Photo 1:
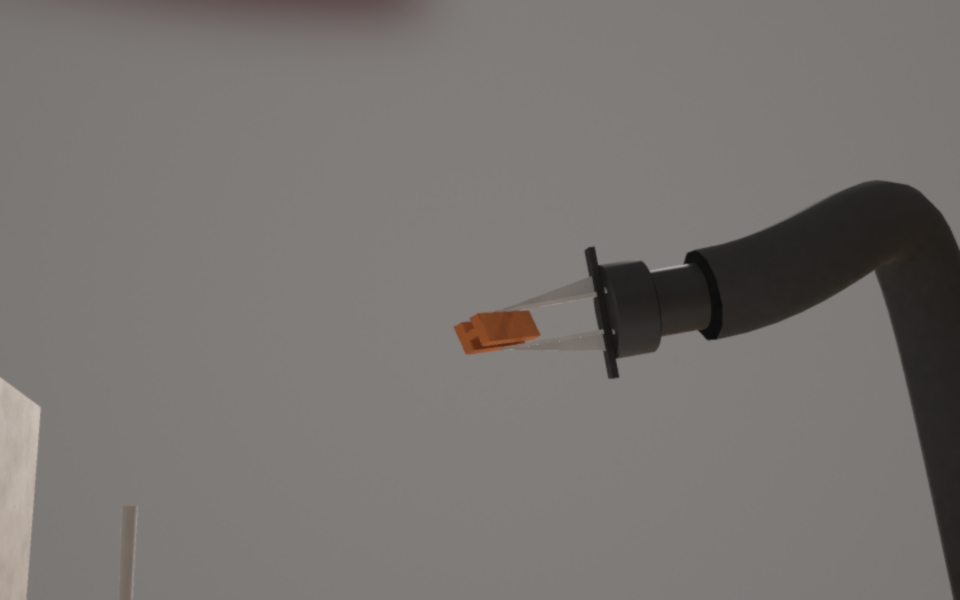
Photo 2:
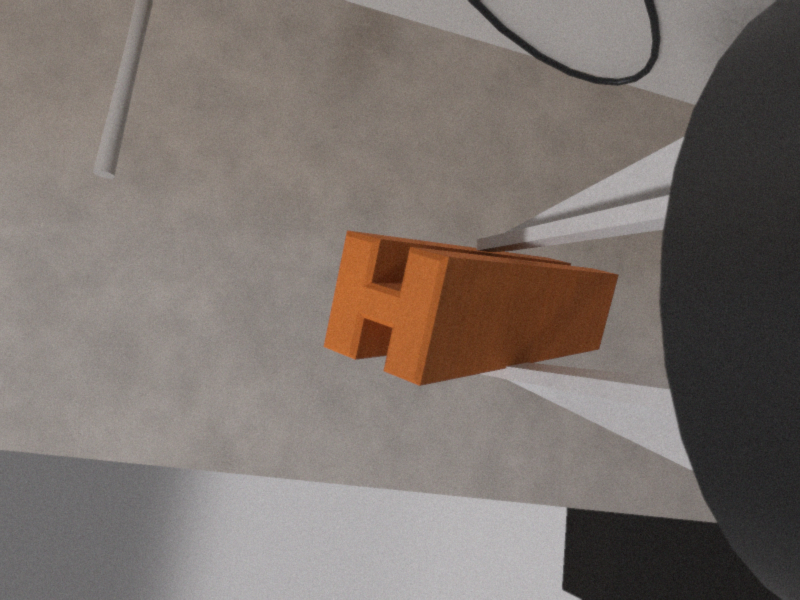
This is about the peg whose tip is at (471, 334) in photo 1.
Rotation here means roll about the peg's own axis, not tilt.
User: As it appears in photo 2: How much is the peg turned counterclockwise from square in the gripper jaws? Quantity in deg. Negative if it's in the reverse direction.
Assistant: -16
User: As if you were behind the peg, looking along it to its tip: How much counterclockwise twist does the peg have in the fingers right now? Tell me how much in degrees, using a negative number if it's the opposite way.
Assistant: -16
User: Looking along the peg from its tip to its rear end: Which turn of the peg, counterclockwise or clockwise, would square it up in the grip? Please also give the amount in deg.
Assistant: Clockwise, 16°
